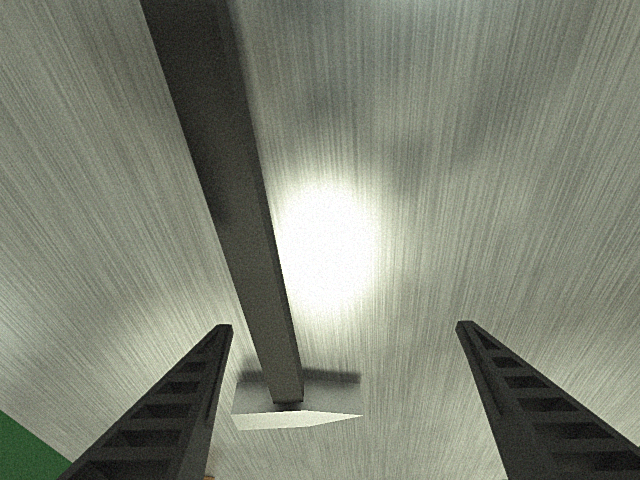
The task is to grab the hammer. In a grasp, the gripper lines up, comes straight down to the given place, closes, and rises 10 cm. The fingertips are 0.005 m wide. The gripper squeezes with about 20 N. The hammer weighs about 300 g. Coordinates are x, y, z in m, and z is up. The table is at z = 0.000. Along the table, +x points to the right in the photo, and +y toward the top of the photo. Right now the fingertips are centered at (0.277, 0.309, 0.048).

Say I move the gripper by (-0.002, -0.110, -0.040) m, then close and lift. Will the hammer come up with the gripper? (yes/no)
yes

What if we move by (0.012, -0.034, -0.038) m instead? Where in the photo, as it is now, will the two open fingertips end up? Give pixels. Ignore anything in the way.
(280, 311) and (437, 309)

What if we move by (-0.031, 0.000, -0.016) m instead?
(163, 297) and (366, 295)

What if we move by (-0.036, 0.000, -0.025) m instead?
(158, 282) and (351, 279)

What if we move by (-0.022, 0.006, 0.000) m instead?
(167, 317) and (399, 314)

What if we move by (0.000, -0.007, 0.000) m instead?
(236, 340) and (451, 337)
